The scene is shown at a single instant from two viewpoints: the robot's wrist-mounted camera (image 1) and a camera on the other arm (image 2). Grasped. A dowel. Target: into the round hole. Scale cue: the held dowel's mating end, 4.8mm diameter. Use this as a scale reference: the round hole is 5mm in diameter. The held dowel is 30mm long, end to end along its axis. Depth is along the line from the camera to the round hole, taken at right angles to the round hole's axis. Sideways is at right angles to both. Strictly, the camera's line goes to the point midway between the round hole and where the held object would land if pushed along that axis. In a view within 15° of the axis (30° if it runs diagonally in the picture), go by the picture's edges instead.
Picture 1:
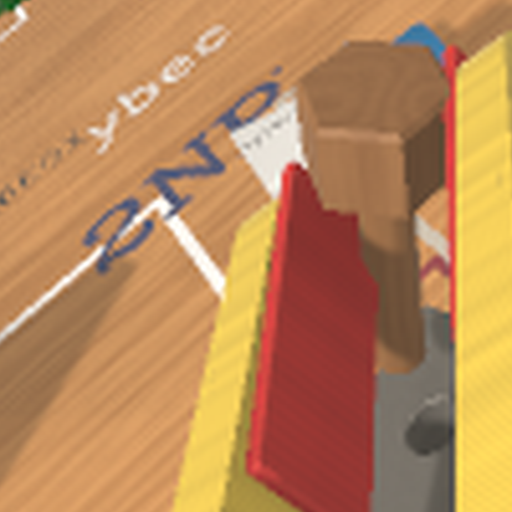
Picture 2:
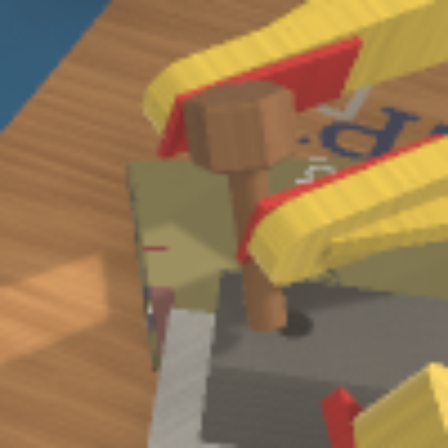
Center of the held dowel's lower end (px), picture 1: (399, 351)
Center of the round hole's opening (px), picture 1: (432, 425)
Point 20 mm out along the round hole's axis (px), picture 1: (311, 267)
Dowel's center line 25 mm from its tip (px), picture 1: (379, 130)
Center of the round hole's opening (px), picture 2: (292, 323)
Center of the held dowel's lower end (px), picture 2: (267, 324)
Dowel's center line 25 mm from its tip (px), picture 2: (241, 130)
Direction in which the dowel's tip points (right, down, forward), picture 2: [0.16, 0.95, 0.27]
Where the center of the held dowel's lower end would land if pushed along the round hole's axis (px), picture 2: (264, 344)
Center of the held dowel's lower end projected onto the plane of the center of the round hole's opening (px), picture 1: (418, 377)
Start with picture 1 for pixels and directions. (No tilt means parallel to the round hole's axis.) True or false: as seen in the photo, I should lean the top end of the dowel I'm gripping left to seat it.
True
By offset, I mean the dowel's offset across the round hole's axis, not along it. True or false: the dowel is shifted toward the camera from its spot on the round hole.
False
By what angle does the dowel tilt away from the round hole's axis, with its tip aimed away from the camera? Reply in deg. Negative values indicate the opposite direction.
16
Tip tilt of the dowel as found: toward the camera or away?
As found, the tip is tilted 16° away from the camera.
